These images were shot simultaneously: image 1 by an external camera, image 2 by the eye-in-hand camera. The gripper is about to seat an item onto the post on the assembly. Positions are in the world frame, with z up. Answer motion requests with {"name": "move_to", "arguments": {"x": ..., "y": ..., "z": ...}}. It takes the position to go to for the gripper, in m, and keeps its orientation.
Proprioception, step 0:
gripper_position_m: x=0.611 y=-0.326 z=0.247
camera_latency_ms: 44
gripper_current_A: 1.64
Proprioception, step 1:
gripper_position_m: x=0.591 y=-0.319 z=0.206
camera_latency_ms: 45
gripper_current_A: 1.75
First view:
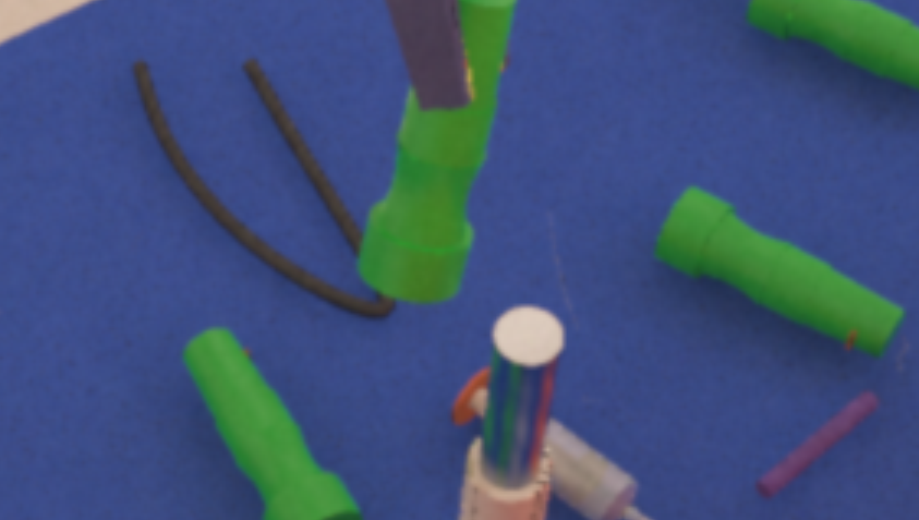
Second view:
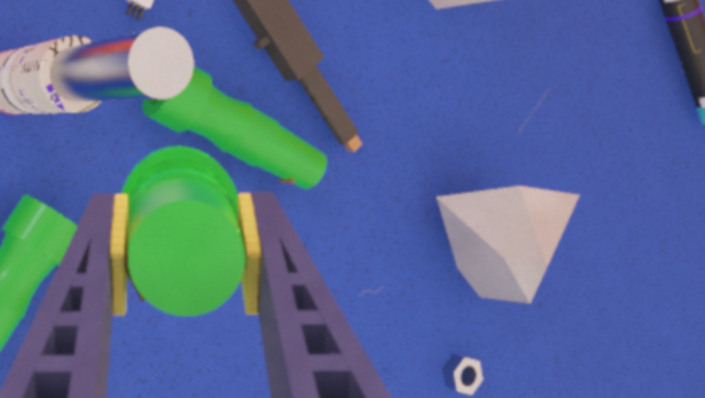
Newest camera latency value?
45 ms
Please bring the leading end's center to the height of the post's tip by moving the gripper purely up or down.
{"name": "move_to", "arguments": {"x": 0.591, "y": -0.319, "z": 0.199}}
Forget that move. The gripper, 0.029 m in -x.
{"name": "move_to", "arguments": {"x": 0.562, "y": -0.319, "z": 0.206}}
